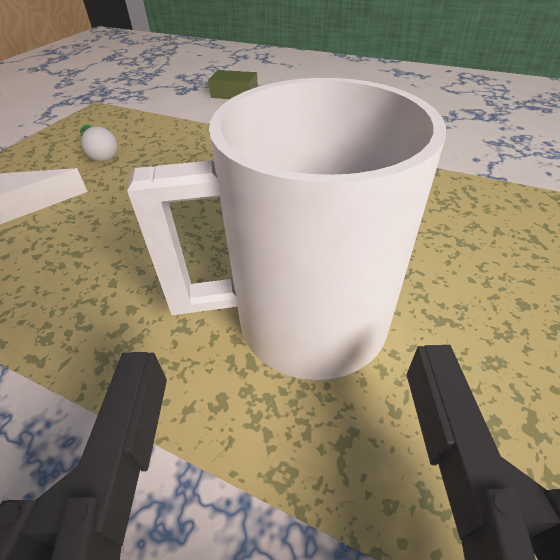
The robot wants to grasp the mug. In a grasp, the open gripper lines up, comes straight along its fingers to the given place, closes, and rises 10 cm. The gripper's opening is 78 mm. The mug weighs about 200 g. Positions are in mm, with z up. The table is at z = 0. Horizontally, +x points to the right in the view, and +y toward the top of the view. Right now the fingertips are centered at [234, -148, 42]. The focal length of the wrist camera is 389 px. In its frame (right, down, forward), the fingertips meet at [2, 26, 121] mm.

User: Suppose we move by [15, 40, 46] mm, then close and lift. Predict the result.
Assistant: It's held firmly, and lifts cleanly.

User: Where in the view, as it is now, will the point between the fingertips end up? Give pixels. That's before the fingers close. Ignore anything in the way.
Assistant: [333, 163]

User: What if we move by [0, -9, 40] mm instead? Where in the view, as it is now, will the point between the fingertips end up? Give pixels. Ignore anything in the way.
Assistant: [283, 302]

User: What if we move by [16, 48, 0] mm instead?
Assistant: [325, 256]

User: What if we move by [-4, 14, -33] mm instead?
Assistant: [277, 377]
